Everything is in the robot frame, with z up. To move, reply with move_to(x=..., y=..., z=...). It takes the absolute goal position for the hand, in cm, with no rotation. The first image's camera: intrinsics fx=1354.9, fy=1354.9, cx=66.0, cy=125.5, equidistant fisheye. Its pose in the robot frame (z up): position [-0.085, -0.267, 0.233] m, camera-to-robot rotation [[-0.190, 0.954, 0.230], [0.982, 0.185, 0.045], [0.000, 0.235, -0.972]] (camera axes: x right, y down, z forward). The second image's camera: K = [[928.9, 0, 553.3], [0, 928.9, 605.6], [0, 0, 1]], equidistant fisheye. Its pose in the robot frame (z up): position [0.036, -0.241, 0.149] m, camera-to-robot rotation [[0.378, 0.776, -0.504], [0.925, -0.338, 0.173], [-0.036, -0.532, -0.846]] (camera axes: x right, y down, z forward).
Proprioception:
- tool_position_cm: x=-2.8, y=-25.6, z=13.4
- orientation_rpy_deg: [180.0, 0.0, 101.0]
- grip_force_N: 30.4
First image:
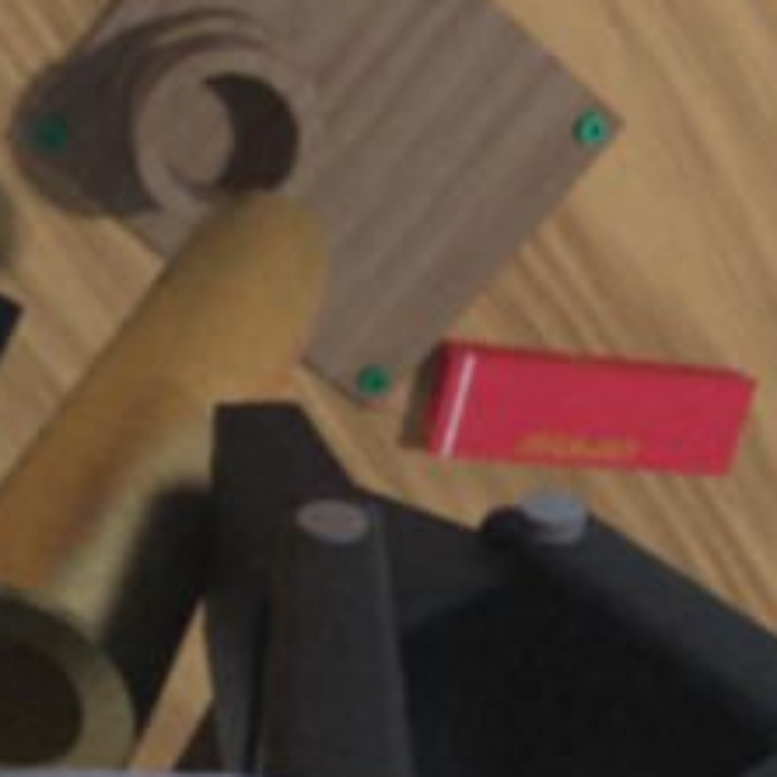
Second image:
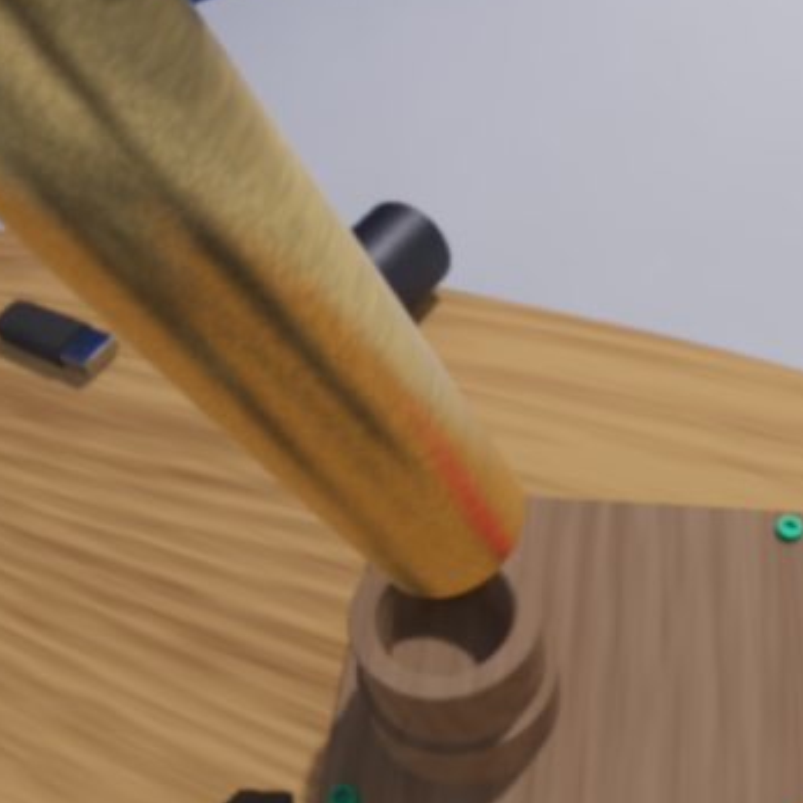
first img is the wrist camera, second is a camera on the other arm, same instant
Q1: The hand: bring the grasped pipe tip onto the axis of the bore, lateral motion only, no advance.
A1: move_to(x=-3.6, y=-25.8, z=13.4)
